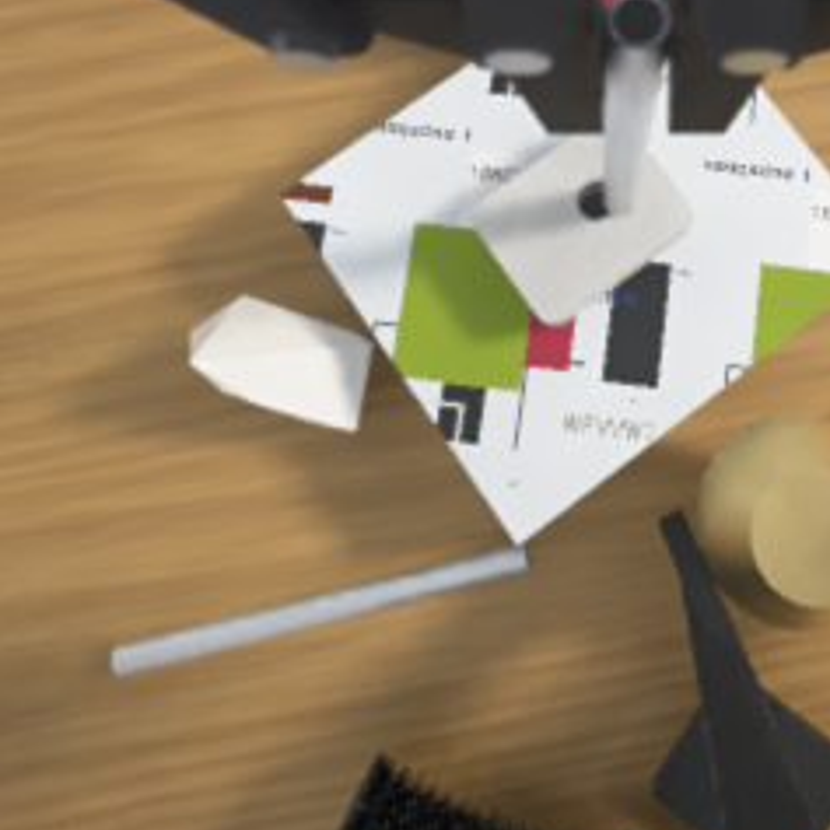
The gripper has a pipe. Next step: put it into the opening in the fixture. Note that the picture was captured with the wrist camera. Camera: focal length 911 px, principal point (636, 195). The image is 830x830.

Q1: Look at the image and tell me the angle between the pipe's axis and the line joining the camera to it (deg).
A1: 11°
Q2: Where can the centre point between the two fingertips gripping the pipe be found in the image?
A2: (636, 64)
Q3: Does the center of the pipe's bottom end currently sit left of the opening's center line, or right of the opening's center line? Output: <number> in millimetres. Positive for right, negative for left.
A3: +4.7
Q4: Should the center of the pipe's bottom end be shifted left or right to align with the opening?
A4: Left
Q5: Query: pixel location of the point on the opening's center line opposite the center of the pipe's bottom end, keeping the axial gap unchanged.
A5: (595, 199)
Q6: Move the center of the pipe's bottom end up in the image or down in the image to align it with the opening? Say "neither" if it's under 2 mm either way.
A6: neither
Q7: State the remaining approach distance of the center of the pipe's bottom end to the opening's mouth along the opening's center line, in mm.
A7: Can't tell exactly from nearly end-on: about 0 to 10 mm. A look from the side would help.
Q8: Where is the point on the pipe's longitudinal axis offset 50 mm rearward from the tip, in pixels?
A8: (627, 128)
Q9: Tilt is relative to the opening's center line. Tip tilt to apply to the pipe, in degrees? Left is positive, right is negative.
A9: -2°
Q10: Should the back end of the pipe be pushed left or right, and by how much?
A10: Left, 2°
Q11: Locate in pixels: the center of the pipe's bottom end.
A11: (620, 199)
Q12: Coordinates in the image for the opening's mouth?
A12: (595, 199)
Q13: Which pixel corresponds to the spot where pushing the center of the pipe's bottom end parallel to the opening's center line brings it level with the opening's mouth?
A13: (620, 199)
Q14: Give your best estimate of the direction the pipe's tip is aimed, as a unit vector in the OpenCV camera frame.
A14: [-0.04, 0.20, 0.98]
